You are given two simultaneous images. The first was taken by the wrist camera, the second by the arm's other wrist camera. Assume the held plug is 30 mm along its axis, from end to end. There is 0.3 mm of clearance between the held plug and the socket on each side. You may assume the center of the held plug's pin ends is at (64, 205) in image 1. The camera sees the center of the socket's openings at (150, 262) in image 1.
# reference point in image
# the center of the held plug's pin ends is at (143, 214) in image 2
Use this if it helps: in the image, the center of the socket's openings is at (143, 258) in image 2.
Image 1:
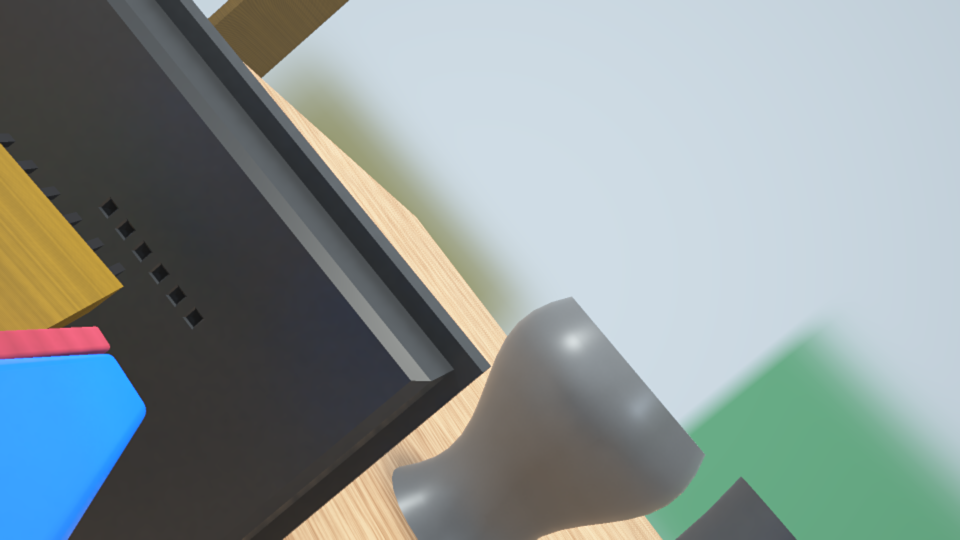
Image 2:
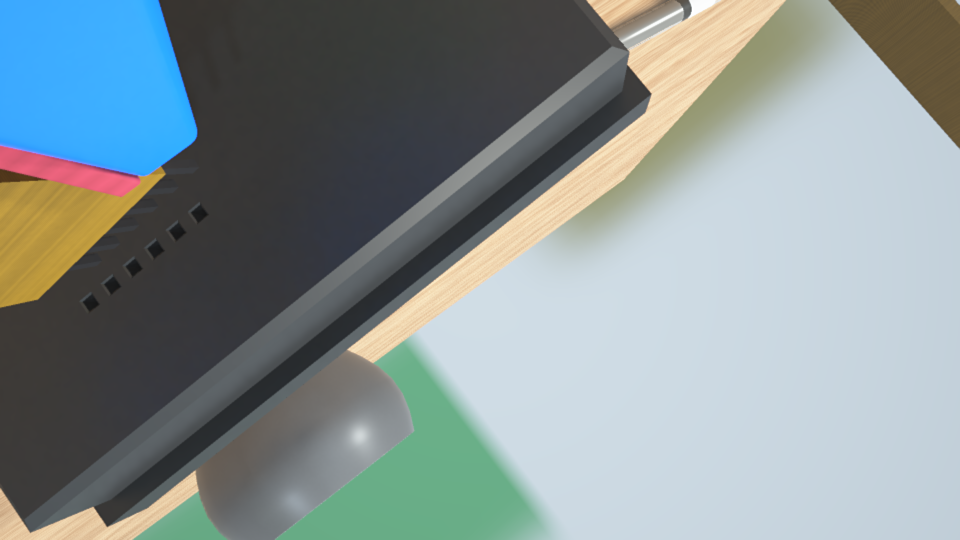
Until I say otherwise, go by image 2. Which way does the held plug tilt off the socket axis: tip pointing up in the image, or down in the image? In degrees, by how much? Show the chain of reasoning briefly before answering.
Tip at (143, 214)
10 mm back along its center line: (66, 223)
If it were straight, that would be at (86, 202)
The difference has a component of 23.4 px down in the image
At about 10.46 px/mm, that's 23.4 / 10.46 = 2.2 mm
Its tail end leans asin(2.2 / 10) = 13° that way, so its tip points up in the image
Final answer: Up, 13 degrees
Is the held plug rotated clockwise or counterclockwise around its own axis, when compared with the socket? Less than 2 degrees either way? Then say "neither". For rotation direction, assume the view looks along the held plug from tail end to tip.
Clockwise
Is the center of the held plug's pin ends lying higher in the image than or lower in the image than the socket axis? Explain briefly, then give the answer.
Tip at (143, 214), socket at (143, 258)
Gap along the axis ≈ 10.2 mm
Pushed straight in, it lands at (189, 224)
Its miss has a component of 40.9 px up in the image
Scale that way ≈ 8.28 px/mm
Offset = 40.9 / 8.28 = 4.9 mm
Final answer: Higher
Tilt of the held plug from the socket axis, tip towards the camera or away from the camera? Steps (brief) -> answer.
Tip at (143, 214)
10 mm back along its center line: (66, 223)
If it were straight, that would be at (86, 202)
The difference has a component of 19.1 px away from the camera
At about 9.67 px/mm, that's 19.1 / 9.67 = 2.0 mm
Its tail end leans asin(2.0 / 10) = 12° that way, so its tip points towards the camera
Final answer: Towards
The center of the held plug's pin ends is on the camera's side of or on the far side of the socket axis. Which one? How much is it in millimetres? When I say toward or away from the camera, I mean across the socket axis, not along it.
Camera's side, 5.1 mm
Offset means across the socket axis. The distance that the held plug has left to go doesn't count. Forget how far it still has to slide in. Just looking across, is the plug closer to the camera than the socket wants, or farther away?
closer
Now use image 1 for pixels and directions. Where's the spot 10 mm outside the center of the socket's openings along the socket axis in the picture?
(101, 257)
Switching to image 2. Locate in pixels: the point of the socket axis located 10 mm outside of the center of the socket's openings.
(93, 253)
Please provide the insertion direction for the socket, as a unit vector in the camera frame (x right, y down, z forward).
[0.13, 0.04, 0.99]
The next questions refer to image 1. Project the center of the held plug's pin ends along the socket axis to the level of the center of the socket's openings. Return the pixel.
(118, 216)
